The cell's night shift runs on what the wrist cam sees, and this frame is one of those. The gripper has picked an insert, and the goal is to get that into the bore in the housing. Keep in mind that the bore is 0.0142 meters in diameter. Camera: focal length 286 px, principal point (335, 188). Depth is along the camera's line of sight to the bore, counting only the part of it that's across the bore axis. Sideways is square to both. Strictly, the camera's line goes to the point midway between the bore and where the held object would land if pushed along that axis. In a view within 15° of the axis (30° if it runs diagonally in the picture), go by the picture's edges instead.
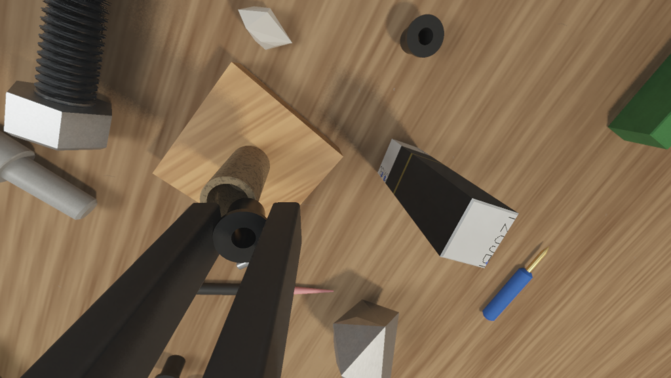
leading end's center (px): (246, 214)
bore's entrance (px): (228, 202)
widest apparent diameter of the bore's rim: 43 px
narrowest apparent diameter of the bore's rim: 37 px
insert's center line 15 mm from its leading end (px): (244, 235)
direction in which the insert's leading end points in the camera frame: [-0.23, -0.34, 0.91]
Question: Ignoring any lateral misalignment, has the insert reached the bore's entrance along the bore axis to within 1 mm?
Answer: yes
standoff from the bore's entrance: 1 mm
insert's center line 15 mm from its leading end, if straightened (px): (237, 237)
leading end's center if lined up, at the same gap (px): (227, 204)
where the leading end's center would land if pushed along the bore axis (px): (247, 213)
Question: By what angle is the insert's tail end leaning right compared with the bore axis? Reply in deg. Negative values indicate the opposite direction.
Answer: +6
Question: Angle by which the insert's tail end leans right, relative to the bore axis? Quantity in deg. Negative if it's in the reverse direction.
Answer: +6
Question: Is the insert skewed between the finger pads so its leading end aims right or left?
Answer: left
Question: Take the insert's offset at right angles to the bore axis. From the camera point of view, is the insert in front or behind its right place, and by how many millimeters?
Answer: Behind, 1 mm
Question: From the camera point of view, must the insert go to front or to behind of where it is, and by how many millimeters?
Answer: To front, 1 mm
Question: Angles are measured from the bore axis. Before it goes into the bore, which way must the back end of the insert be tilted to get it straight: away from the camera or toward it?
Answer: The back end must be tilted 5° away from the camera.
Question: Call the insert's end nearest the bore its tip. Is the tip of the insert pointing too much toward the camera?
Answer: No
